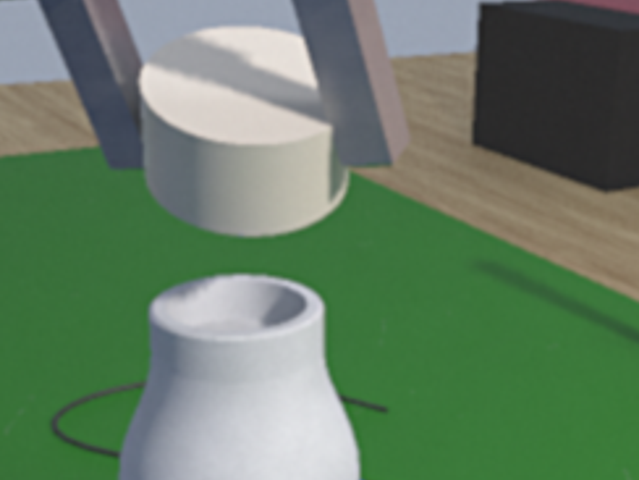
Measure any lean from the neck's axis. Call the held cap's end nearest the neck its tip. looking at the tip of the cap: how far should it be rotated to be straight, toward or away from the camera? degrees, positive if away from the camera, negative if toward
-22.3°
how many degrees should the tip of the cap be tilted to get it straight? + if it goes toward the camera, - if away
+22.3°
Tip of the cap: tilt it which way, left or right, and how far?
1.7° to the right
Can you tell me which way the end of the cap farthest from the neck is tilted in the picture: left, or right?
Right
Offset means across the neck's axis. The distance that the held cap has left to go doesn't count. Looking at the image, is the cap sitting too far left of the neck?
No
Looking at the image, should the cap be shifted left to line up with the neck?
Yes
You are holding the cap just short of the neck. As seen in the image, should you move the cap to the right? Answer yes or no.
No
